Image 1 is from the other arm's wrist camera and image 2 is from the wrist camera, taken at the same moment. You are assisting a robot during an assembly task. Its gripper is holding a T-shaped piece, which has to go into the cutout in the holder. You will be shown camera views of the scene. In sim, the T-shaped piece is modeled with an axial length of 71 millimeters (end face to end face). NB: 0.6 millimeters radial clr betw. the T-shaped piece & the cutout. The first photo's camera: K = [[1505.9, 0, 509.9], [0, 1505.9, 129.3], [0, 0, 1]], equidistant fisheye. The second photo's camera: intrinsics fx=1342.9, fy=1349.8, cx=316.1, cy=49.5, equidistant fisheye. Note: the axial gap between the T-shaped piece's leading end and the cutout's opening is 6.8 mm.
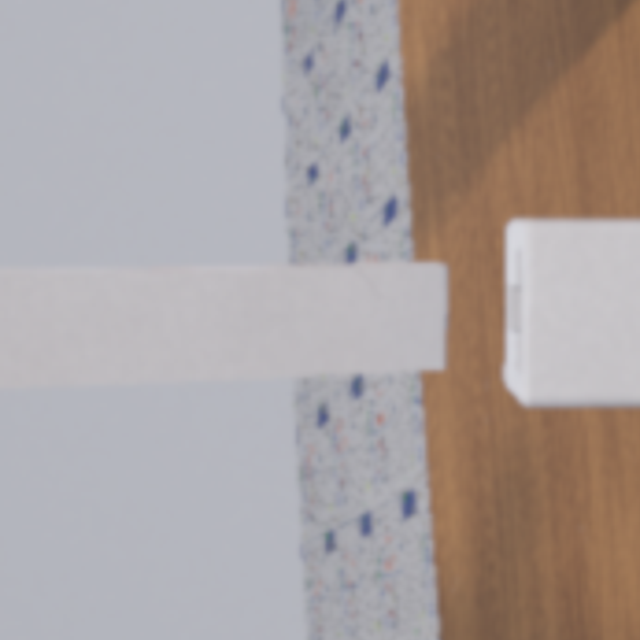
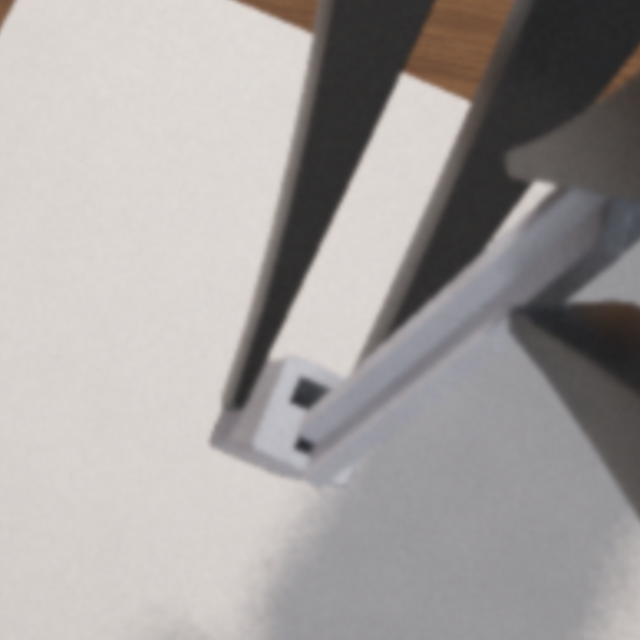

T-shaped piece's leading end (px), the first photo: (427, 310)
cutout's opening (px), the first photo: (514, 309)
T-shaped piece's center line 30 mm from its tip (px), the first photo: (74, 321)
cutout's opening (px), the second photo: (318, 421)
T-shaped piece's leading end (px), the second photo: (319, 457)
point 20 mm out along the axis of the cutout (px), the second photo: (357, 420)
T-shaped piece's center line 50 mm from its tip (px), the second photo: (505, 308)
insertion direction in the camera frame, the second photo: [-0.23, 0.27, 0.93]
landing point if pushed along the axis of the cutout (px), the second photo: (308, 456)
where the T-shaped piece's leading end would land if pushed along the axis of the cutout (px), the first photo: (508, 311)
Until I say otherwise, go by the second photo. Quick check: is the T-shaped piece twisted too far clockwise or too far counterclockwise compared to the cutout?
clockwise
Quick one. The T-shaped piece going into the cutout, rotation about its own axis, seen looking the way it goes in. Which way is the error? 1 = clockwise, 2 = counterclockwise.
1
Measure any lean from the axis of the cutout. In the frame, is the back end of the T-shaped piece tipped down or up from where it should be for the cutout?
up
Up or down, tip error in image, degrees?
Down 18°
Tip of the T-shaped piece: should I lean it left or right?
Right.
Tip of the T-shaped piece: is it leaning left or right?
Left.
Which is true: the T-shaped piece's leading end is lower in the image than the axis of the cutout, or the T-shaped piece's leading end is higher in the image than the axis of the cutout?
lower
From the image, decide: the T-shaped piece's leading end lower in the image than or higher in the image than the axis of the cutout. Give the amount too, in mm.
lower, 5 mm
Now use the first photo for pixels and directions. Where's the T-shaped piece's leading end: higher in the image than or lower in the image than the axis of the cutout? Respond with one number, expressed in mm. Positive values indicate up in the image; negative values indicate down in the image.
0
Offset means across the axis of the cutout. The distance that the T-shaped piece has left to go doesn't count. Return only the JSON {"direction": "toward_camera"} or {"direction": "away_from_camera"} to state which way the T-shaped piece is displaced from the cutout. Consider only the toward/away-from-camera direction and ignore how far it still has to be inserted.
{"direction": "away_from_camera"}
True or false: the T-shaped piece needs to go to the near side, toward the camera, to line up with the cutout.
True
